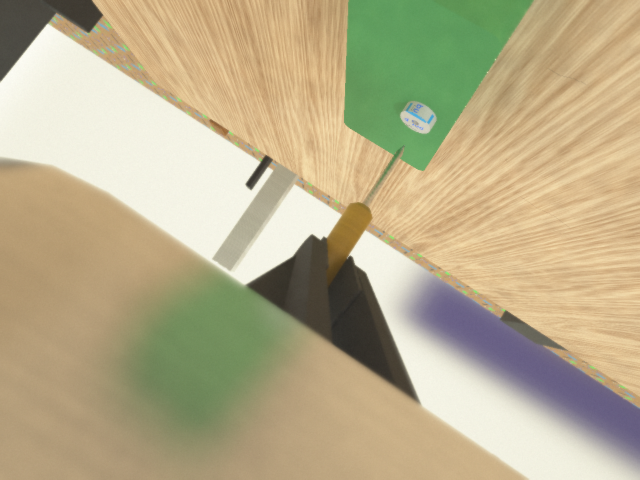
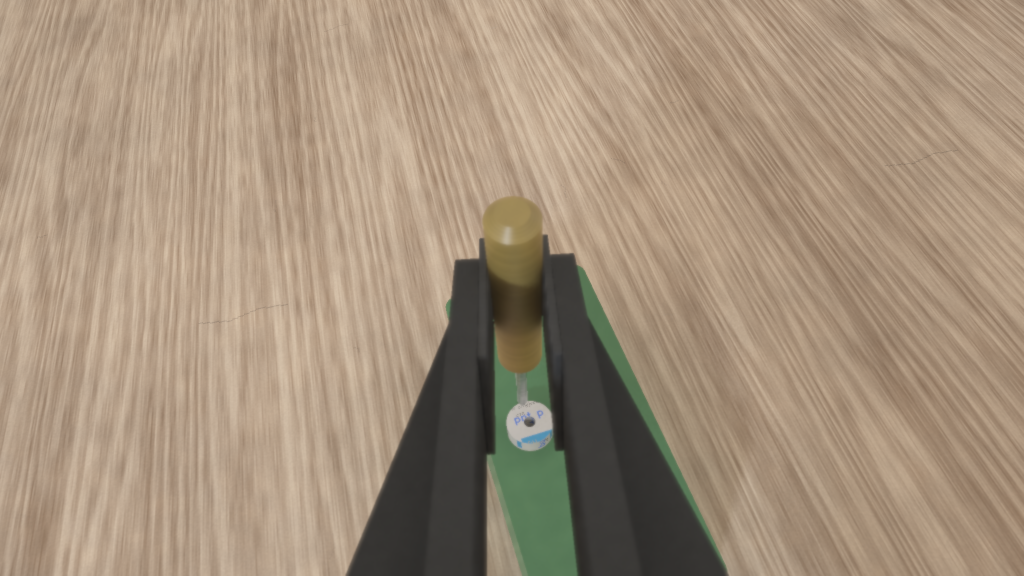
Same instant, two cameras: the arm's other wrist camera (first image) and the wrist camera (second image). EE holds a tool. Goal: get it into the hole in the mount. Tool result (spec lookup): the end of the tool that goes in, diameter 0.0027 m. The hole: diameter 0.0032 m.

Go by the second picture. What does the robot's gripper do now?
Tilt the tool's back end 6° further from the camera, pivoting on its tip. Shift the tool 1.5 mm to the right. Then guide it straight in.
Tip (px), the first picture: (404, 145)
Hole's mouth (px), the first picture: (414, 122)
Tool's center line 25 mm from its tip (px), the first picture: (370, 197)
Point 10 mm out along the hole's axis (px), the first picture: (400, 143)
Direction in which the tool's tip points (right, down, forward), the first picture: [0.55, -0.81, 0.22]
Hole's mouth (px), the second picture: (529, 421)
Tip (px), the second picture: (522, 405)
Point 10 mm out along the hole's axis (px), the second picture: (528, 404)
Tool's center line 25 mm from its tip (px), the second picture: (520, 365)
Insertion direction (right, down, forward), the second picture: [0.06, 0.61, 0.79]
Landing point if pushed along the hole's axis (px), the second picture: (524, 421)
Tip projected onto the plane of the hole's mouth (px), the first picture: (418, 124)
